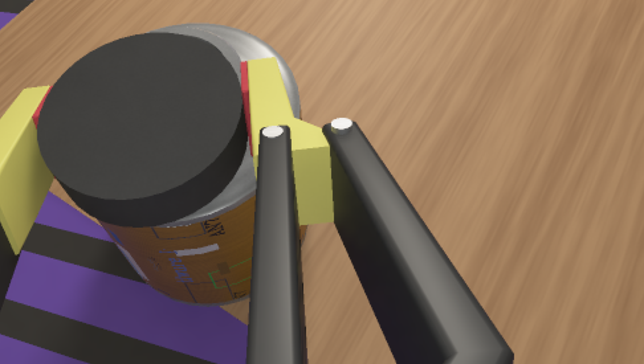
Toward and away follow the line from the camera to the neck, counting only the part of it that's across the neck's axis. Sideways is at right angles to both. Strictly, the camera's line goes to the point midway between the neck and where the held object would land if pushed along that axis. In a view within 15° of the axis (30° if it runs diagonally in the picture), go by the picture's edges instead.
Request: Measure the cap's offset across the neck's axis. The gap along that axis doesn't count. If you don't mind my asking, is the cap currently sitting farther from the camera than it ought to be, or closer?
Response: closer
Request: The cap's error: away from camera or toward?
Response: Toward the camera.
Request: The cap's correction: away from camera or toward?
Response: Away from the camera.
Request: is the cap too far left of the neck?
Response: yes
